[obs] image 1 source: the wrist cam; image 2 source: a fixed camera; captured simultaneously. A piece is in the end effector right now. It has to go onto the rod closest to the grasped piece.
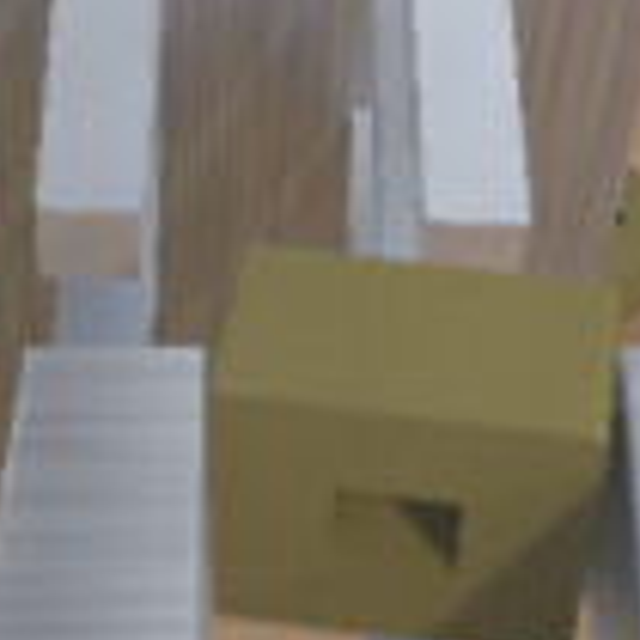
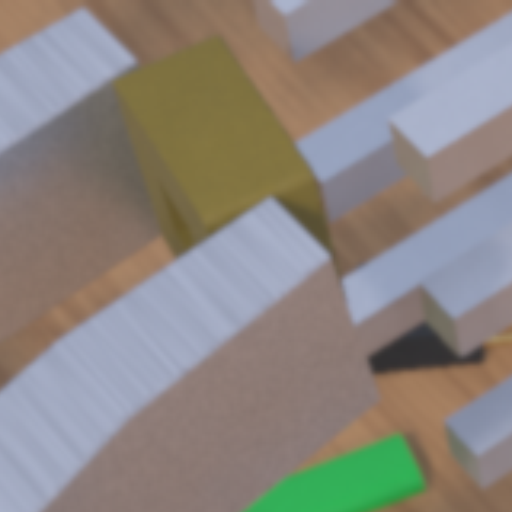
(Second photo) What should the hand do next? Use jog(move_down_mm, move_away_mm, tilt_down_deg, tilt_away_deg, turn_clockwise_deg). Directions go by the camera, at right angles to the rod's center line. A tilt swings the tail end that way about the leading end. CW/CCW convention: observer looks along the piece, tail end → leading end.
jog(4.1, -1.2, 7, -6, 3)
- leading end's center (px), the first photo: (419, 381)
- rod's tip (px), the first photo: (472, 256)
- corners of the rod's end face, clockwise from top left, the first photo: (426, 220), (529, 223), (516, 291), (416, 288)
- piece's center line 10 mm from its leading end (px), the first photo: (398, 517)
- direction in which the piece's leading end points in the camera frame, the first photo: [0.15, -0.77, 0.62]
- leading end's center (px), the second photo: (287, 184)
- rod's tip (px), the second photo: (411, 160)
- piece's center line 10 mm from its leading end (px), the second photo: (193, 226)
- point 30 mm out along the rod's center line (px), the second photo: (153, 319)
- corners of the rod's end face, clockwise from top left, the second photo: (388, 118), (427, 157), (434, 203), (396, 164)
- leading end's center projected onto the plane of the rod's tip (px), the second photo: (385, 124)
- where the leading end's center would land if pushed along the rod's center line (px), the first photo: (412, 235)
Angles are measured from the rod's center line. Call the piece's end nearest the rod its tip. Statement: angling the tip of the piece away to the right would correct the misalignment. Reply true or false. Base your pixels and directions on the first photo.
false
